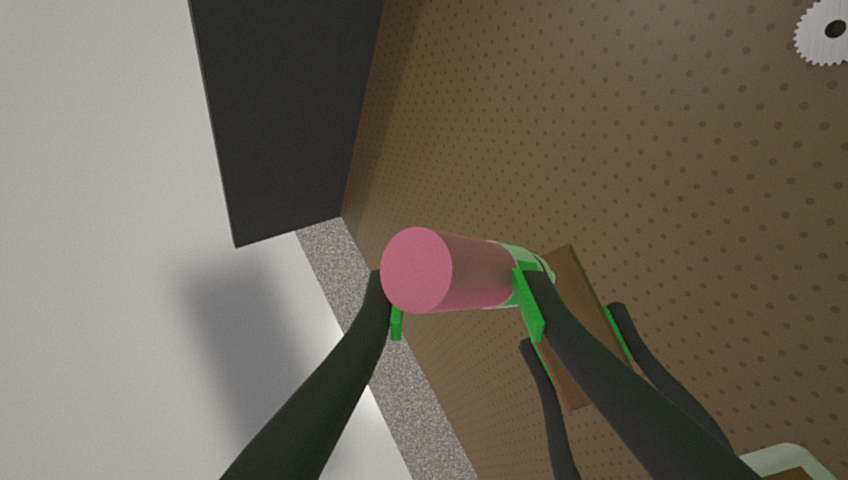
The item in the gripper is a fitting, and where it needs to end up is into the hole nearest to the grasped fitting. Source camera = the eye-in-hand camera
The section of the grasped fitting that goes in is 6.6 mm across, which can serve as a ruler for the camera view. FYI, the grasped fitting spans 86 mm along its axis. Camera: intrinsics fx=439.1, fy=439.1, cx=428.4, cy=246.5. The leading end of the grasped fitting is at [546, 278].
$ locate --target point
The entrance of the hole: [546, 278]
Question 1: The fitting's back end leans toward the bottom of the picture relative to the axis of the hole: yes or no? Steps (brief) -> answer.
Tip at [546, 278]
50 mm back along its center line: [489, 274]
If it were straight, that would be at [547, 292]
The difference has a component of 16.0 px toward the top of the picture
At about 3.8 px/mm, that's 16.0 / 3.8 = 4.2 mm
Its back end leans asin(4.2 / 50) = 5° that way, so its tip points toward the bottom of the picture
Final answer: No
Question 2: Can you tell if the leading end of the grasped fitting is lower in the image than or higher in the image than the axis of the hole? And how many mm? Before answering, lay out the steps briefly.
Tip at [546, 278], hole at [546, 278]
Gap along the axis ≈ 18.3 mm
Pushed straight in, it lands at [546, 274]
Its miss has a component of 3.5 px toward the top of the picture
Scale that way ≈ 2.46 px/mm
Offset = 3.5 / 2.46 = 1.4 mm
Final answer: 1.4 mm higher
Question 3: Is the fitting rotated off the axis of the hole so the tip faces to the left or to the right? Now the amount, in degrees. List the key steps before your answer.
Tip at [546, 278]
50 mm back along its center line: [489, 274]
If it were straight, that would be at [547, 292]
The difference has a component of 58.1 px to the left
At about 3.87 px/mm, that's 58.1 / 3.87 = 15.0 mm
Its back end leans asin(15.0 / 50) = 17° that way, so its tip points to the right
Final answer: 17° right
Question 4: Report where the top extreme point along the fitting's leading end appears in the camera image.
[547, 269]
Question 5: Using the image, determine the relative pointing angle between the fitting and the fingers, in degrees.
42
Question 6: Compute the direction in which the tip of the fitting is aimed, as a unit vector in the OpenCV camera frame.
[0.53, 0.08, 0.84]
